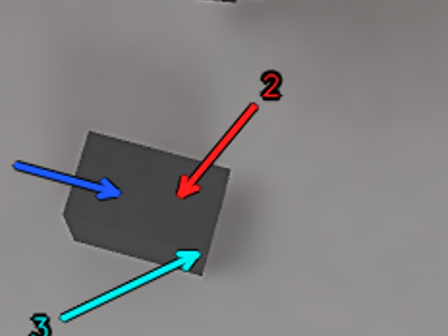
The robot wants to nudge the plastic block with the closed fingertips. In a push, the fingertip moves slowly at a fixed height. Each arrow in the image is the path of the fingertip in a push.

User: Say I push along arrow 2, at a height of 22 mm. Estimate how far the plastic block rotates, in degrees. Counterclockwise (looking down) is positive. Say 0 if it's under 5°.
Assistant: -39
